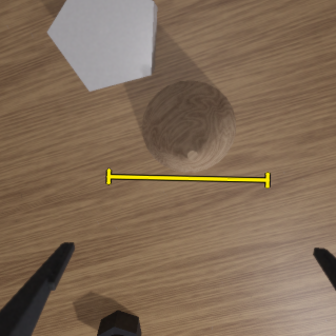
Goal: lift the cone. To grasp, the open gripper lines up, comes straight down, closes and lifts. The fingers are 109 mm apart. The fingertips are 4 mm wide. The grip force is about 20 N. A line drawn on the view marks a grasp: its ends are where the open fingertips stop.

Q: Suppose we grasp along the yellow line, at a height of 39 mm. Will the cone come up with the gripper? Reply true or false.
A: false
